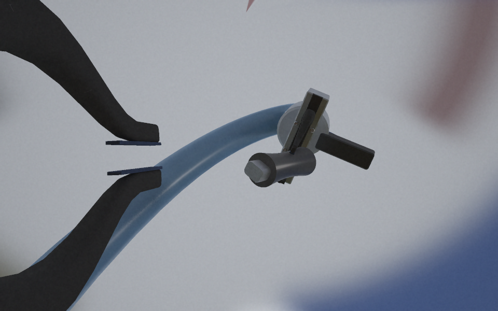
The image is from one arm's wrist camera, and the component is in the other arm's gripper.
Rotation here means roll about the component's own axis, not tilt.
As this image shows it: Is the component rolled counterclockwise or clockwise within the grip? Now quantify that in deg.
Clockwise, 6°

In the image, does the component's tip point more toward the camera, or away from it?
Toward

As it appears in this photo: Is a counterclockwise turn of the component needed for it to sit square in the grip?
Yes
